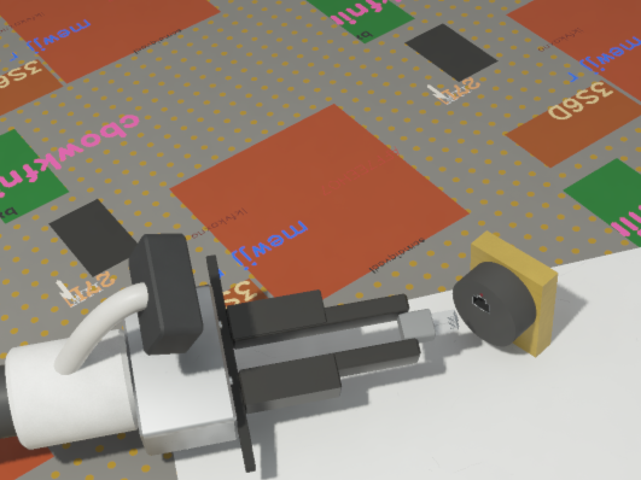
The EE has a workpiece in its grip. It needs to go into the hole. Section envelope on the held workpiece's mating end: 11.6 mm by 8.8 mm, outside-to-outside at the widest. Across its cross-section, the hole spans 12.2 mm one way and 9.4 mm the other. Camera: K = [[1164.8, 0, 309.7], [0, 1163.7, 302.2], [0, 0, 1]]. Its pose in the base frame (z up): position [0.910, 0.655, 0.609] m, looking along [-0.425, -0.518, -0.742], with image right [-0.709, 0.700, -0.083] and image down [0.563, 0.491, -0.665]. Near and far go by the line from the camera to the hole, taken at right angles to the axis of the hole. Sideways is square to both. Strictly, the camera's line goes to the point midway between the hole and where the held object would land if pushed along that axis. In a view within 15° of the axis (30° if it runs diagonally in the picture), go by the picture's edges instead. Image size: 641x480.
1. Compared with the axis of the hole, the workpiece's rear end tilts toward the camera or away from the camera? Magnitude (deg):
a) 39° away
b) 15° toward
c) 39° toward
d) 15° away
d
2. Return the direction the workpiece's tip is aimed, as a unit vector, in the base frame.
[-0.84, 0.55, -0.04]
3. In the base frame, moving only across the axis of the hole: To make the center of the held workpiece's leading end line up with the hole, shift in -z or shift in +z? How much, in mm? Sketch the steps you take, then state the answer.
Move down in the image ≈ 2.7 mm, along [0.00, 0.88, -0.48]
Move away from the camera ≈ -2.8 mm, along [0.00, -0.48, -0.88]
z: 2.7 × -0.48 + -2.8 × -0.88 = 1.2 mm
Answer: 1.2 mm +z
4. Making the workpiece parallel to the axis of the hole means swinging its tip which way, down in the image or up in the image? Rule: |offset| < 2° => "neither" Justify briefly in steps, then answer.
Tip at (456,320)
30 mm back along its center line: (406,328)
If it were straight, that would be at (422,349)
The difference has a component of 25.8 px up in the image
At about 1.72 px/mm, that's 25.8 / 1.72 = 15.0 mm
Its rear end leans asin(15.0 / 30) = 30° that way, so its tip points down in the image
Answer: Up
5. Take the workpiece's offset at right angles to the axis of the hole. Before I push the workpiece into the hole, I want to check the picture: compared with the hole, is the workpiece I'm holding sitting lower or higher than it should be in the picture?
higher
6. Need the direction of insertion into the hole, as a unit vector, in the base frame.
[-1.00, 0.00, 0.00]
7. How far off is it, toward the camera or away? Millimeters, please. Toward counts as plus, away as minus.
-2.8 mm
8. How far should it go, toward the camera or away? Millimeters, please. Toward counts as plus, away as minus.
+2.8 mm
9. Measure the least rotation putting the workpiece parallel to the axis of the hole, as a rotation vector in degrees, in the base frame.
[0, 3, 33]
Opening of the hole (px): (481,304)
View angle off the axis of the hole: 58°
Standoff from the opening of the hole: 18.3 mm
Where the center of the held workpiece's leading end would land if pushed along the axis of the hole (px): (476,302)
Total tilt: 33°
